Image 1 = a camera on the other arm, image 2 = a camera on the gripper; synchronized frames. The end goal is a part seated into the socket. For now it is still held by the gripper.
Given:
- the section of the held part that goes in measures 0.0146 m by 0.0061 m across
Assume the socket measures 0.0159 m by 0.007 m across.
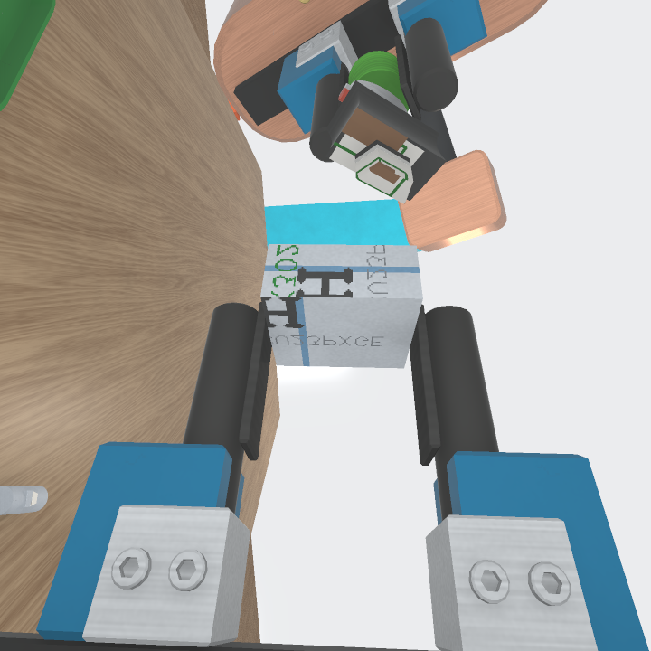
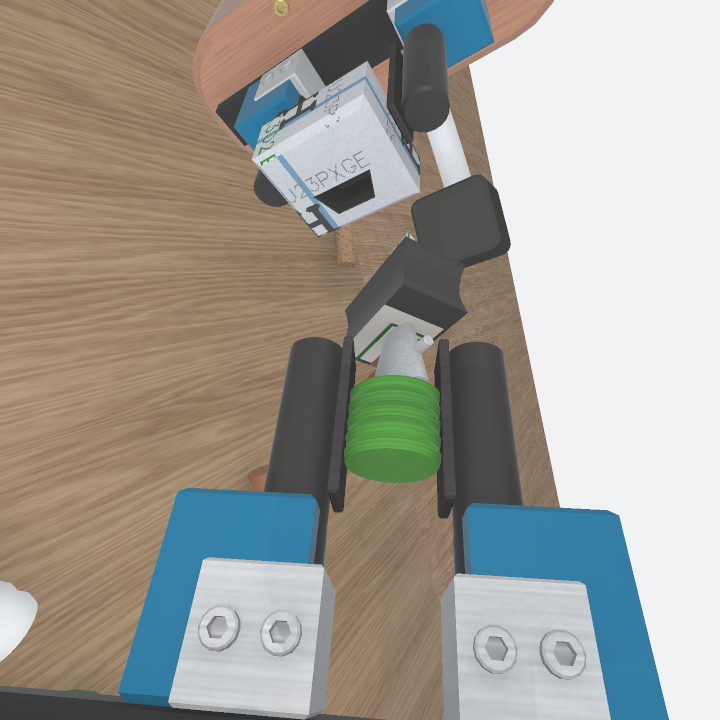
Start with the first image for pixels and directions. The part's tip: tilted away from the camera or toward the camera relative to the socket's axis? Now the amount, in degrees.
0.4° toward
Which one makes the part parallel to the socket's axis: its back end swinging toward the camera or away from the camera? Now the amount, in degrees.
0.4° toward
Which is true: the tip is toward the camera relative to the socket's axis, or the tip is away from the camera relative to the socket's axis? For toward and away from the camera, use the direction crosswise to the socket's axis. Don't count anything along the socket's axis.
toward
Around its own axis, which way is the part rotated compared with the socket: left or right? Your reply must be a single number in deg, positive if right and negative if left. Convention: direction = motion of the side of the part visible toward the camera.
31.1
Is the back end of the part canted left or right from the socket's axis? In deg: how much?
1.1° left
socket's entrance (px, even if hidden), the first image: (343, 267)
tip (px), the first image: (388, 183)
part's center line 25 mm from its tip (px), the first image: (382, 126)
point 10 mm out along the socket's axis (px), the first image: (343, 236)
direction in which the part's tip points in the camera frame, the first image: [-0.02, 0.82, -0.58]
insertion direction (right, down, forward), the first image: [-0.03, 0.82, -0.57]
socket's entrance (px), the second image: (348, 195)
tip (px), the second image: (402, 257)
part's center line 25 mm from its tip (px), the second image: (397, 345)
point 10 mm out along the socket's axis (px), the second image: (345, 221)
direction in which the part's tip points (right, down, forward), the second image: [0.09, -0.83, 0.55]
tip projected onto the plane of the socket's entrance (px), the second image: (403, 205)
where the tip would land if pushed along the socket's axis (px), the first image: (393, 237)
